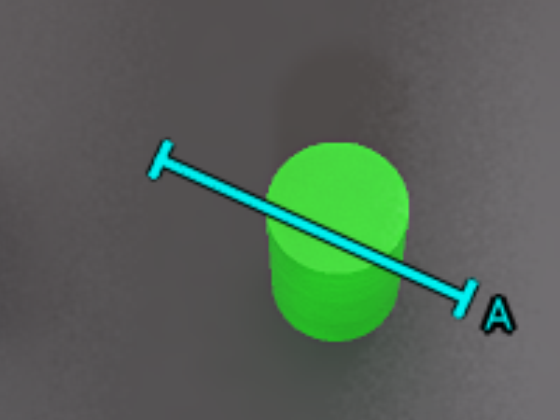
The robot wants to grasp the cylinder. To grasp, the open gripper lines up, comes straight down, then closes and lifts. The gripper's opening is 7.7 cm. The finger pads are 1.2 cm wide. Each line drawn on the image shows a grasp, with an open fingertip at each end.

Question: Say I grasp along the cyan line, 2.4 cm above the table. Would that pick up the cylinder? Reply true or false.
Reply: true
